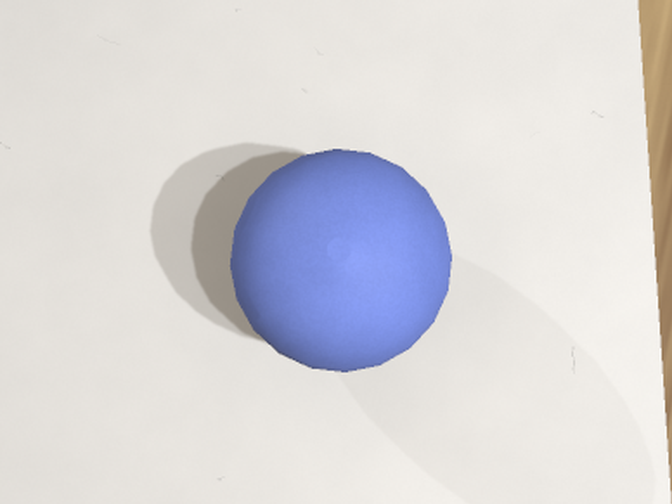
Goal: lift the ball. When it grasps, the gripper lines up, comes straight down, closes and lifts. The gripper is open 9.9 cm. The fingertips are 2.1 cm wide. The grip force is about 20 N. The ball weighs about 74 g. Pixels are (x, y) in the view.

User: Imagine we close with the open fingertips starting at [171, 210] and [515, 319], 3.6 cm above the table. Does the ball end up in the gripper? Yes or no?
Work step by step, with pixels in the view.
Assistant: Way in: clear.
The fingers overlap it by 2.5 cm from their tips.
Width at the pads: 5.9 cm
Once gripped, the pads press on it about 10° from head-on.
Weight: about 74 g
Center of mass: [341, 261], 0.1 cm horizontally from the middle of where it's gripped
The pads can hold that.
Answer: Yes
